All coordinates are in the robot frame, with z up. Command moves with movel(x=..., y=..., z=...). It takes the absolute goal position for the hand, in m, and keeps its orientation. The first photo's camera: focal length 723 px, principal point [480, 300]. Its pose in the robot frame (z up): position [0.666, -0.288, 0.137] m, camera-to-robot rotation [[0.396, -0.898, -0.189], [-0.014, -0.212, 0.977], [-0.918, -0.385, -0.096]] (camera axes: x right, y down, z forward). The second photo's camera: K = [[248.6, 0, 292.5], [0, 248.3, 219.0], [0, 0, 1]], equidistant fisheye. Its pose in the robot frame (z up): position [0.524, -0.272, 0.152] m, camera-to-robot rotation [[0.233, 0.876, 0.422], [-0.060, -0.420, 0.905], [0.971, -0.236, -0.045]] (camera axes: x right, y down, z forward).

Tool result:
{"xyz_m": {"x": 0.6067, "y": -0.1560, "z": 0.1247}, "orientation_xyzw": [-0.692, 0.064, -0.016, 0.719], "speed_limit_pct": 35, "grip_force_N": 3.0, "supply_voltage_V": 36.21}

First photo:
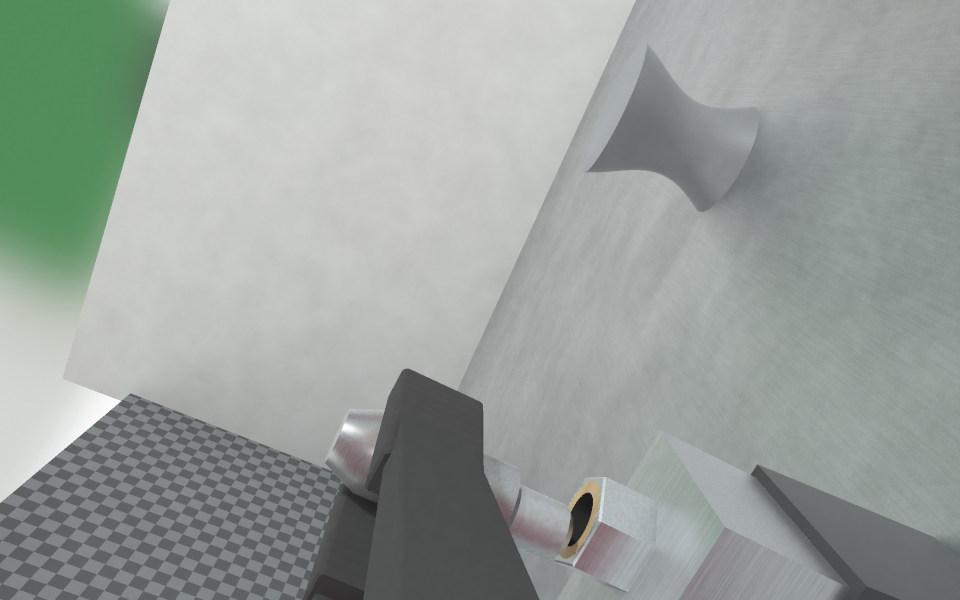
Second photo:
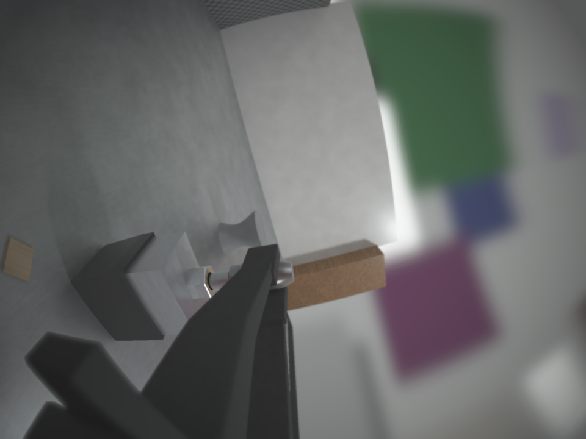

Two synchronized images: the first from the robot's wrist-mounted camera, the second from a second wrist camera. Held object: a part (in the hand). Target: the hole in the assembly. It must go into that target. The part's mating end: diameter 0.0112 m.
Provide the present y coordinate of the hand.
-0.1560
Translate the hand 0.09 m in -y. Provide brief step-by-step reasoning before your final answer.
Now at {"x": 0.6067, "y": -0.1560, "z": 0.1247}
Move by {"x": 0.0000, "y": -0.0900, "z": 0.0000}
x: 0.6067 + 0.0000 = 0.6067
y: -0.1560 - 0.0900 = -0.2460
z: 0.1247 + 0.0000 = 0.1247
Answer: movel(x=0.6067, y=-0.2460, z=0.1247)
